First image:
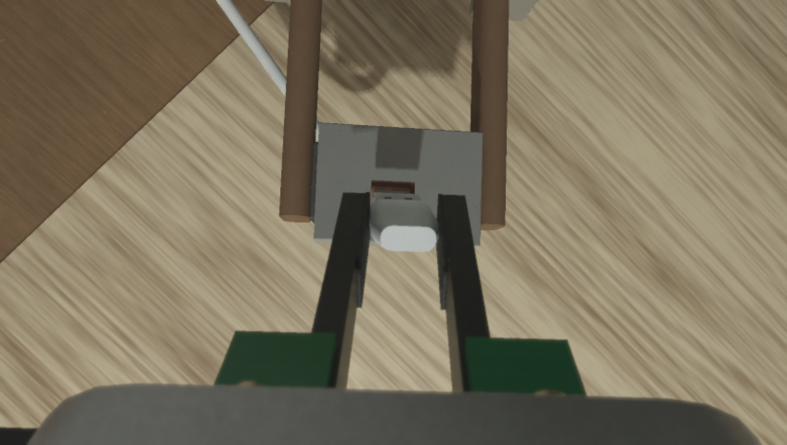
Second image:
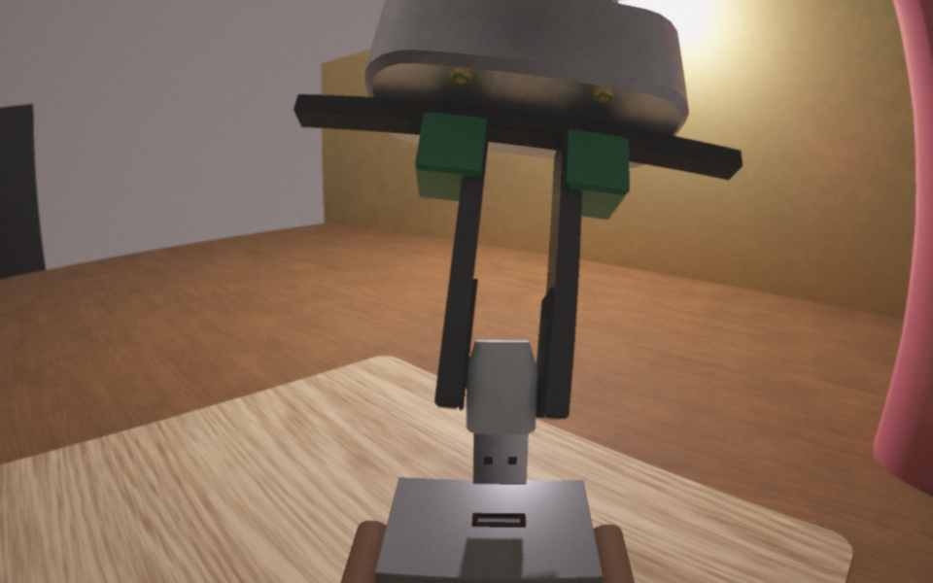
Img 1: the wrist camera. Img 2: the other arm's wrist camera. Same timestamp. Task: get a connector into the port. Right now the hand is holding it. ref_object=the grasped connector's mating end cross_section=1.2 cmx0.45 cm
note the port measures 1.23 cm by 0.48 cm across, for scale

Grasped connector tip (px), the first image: (395, 201)
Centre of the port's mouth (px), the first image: (392, 189)
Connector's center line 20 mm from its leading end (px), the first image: (403, 222)
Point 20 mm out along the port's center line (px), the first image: (401, 178)
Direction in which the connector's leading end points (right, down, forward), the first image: [-0.08, -0.29, 0.95]
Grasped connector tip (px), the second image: (499, 481)
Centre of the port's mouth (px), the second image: (499, 520)
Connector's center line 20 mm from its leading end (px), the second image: (501, 395)
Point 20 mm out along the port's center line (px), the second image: (501, 451)
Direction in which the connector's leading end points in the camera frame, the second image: [-0.01, 1.00, -0.03]
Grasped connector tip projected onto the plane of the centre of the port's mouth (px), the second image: (498, 507)
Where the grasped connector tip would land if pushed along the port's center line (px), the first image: (392, 204)
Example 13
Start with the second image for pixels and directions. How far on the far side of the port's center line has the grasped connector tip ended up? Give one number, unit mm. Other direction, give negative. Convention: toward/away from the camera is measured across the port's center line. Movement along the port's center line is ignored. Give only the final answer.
4.2
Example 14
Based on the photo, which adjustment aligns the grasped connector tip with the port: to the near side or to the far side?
Near side
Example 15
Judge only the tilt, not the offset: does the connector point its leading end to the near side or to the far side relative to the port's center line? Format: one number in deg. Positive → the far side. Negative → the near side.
-21
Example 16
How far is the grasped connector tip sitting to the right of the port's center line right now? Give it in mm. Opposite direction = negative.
-0.2
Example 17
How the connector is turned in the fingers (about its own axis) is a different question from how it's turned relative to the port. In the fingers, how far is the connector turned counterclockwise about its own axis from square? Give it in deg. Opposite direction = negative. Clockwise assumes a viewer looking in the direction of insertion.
-3
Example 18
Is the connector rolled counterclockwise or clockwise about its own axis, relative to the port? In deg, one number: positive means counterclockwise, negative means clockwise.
0
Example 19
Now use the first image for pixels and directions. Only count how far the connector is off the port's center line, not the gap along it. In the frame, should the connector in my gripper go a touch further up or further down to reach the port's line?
up
